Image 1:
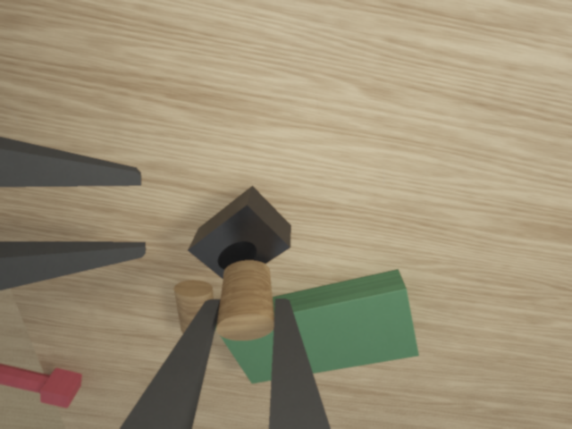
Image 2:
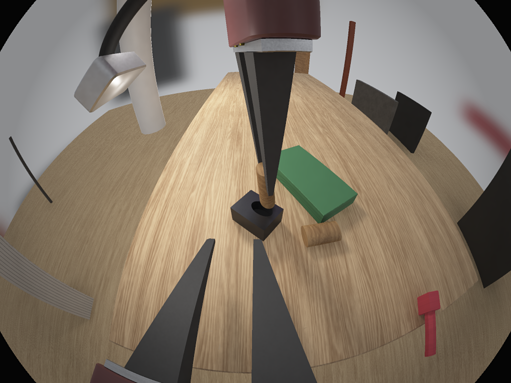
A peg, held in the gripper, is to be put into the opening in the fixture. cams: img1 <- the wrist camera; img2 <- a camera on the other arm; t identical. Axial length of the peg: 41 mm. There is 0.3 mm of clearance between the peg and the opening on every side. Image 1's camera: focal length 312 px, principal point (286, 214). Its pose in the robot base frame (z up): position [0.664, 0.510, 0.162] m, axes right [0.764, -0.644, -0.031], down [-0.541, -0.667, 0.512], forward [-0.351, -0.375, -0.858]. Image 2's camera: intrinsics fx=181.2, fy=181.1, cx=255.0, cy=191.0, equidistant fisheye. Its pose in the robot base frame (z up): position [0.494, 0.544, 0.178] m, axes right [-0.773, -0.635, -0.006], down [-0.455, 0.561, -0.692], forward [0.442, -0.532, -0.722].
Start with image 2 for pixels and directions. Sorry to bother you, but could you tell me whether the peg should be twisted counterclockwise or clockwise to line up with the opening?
Counterclockwise
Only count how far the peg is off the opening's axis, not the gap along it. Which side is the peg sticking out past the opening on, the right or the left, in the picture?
right
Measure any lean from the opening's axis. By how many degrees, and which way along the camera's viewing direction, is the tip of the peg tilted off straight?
6° toward the camera
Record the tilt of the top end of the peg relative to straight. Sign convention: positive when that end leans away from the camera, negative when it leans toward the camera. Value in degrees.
6°
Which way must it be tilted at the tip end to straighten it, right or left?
left
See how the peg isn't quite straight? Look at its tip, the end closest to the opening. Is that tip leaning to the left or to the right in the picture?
Right
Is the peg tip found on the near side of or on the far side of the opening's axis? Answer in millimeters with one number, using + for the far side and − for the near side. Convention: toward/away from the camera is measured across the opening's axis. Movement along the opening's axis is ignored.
7.7
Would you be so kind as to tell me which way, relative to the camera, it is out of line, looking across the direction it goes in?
Away from the camera
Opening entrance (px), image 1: (236, 256)
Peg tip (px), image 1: (247, 272)
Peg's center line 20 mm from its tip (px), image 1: (246, 296)
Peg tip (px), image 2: (267, 200)
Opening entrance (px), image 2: (261, 208)
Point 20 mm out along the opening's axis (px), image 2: (262, 196)
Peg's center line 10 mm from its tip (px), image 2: (266, 193)
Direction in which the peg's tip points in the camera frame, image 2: [0.11, 0.76, 0.64]
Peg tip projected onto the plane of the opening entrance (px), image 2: (267, 203)
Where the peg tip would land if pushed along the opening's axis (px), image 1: (248, 266)
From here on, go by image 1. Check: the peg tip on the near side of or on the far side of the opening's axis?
Far side
